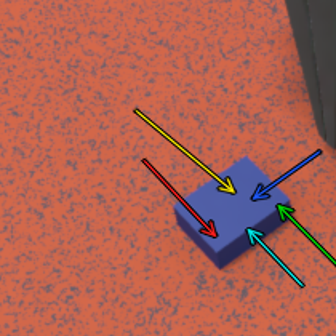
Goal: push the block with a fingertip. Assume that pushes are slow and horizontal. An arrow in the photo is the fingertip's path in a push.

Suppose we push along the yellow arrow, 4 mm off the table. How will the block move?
It slides, and turns clockwise by about 10° (seen from above).
